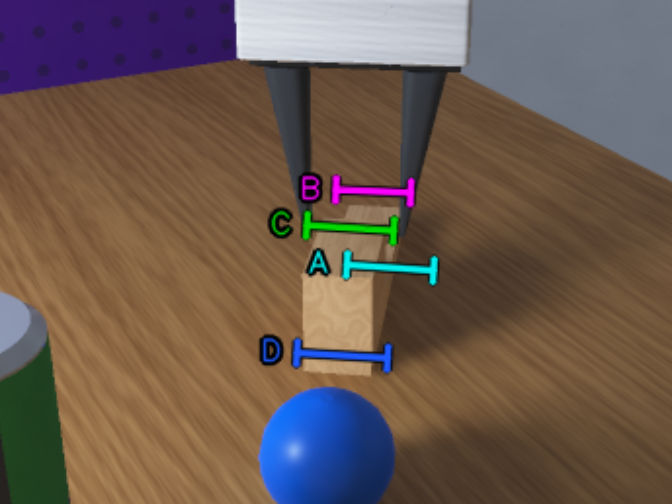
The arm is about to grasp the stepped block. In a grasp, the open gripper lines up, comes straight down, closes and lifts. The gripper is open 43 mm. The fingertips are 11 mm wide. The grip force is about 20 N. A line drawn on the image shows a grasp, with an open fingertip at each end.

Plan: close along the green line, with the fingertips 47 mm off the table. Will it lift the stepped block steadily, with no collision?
Yes.
